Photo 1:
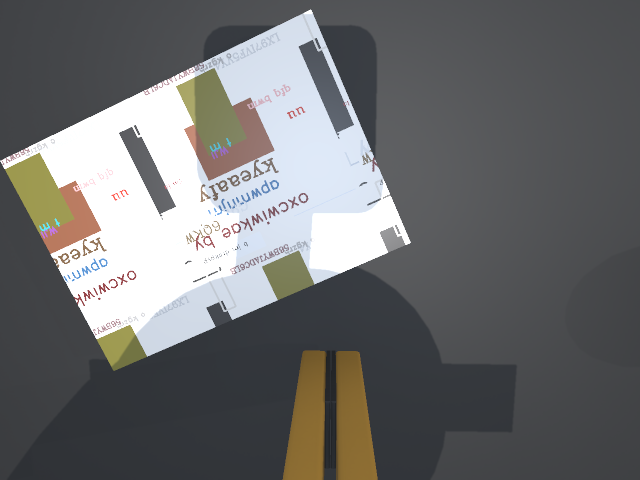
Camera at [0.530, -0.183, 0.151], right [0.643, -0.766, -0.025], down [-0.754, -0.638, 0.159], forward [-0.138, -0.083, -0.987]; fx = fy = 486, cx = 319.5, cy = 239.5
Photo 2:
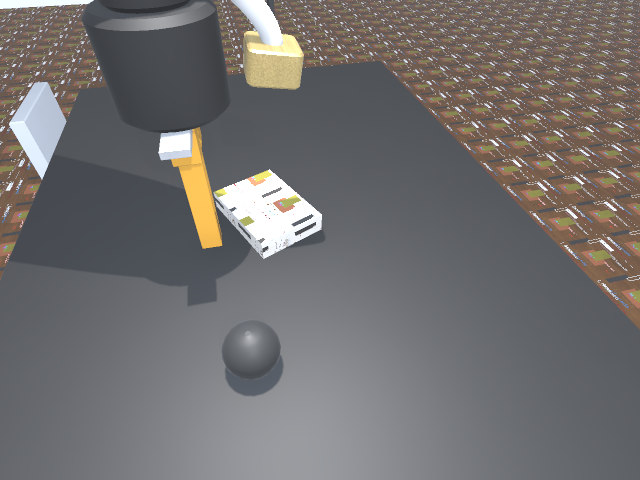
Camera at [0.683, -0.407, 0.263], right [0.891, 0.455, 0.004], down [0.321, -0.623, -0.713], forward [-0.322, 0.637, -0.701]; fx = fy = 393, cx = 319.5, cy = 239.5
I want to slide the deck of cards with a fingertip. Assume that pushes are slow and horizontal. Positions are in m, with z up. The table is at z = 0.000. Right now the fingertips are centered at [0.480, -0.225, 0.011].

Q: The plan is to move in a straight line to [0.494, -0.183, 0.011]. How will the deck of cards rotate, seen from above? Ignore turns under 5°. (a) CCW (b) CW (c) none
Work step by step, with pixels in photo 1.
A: The push goes from [330, 377] to [251, 257].
In photo 1, it goes mostly up.
The center of mass is at [214, 199].
The push's line passes through the center of mass.
Pushing up, through the center of mass, slides it with almost no turn.
Answer: c
